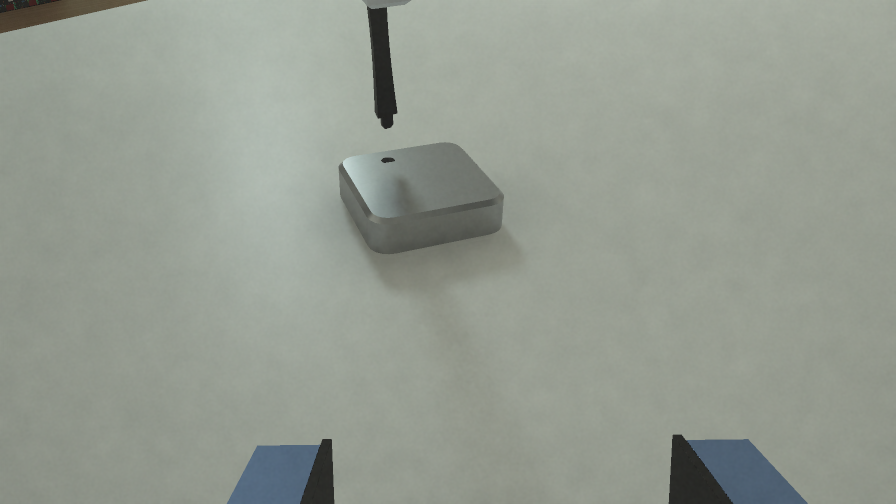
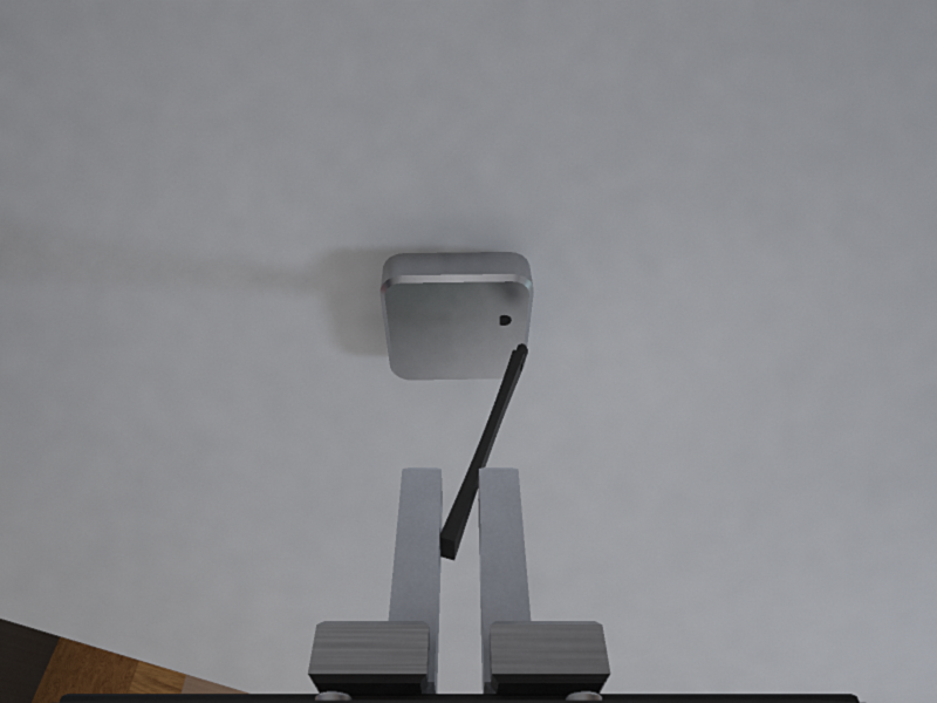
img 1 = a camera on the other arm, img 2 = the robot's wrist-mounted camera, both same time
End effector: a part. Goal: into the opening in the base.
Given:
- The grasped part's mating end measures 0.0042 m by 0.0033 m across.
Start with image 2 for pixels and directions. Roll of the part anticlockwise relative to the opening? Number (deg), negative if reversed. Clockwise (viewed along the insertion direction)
0

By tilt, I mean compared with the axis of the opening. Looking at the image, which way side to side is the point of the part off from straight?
Right

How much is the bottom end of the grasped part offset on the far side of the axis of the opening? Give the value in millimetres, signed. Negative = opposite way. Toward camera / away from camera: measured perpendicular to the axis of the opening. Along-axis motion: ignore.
+2

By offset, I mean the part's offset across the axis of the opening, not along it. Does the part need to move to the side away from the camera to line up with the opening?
No

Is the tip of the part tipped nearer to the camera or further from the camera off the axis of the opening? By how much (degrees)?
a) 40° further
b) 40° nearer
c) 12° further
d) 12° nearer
c

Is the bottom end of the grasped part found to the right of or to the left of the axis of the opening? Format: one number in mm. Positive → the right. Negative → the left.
+5
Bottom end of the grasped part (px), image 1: [387, 126]
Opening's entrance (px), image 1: [388, 160]
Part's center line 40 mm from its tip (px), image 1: [378, 28]
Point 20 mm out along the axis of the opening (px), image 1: [386, 104]
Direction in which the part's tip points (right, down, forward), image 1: [0.00, 0.58, 0.82]
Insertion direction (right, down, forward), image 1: [-0.02, 0.83, 0.56]
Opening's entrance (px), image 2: [504, 320]
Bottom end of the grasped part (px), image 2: [522, 347]
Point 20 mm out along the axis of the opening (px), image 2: [509, 369]
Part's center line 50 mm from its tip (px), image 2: [475, 473]
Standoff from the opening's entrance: 10 mm
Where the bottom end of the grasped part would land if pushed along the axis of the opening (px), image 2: [519, 324]
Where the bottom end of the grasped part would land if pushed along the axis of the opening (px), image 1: [388, 153]

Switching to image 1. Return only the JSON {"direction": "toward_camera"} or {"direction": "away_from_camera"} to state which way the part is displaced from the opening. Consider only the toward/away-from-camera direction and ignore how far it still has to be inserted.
{"direction": "away_from_camera"}

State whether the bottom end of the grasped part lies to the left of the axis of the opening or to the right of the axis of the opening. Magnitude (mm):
0 mm
